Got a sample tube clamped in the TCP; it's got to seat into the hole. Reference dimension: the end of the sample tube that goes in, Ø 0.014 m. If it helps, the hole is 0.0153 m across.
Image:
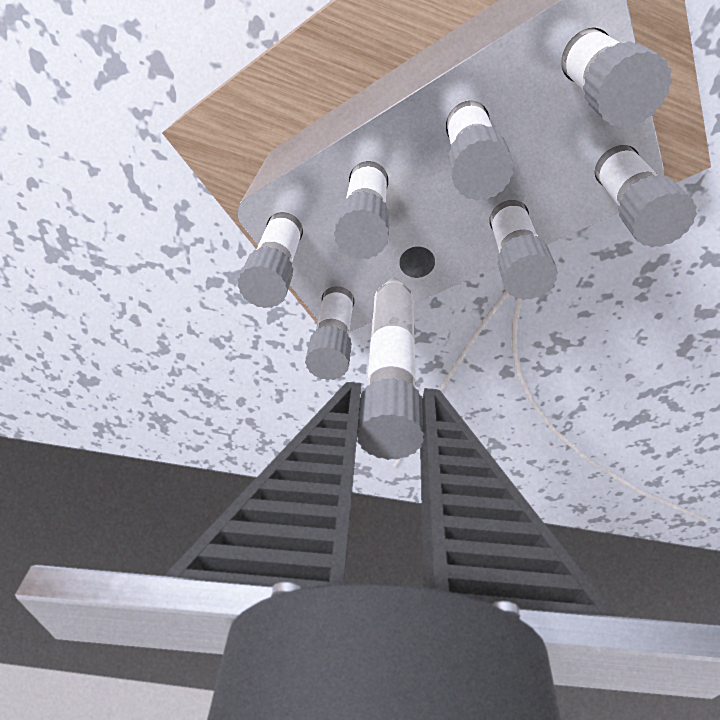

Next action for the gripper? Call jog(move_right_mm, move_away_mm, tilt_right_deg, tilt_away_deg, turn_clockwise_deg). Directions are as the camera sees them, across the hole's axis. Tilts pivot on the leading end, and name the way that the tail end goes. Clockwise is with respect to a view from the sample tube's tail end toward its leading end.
jog(9.3, 7.6, 0, 2, 0)
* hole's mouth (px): [417, 262]
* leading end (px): [394, 281]
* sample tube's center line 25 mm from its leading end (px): [393, 319]
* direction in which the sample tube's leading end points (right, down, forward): [0.07, -0.63, 0.77]
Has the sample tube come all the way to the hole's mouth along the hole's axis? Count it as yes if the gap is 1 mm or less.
no
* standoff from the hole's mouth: 26.4 mm
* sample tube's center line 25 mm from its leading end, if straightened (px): [393, 321]
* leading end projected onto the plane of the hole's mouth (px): [395, 247]
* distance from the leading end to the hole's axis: 12.0 mm
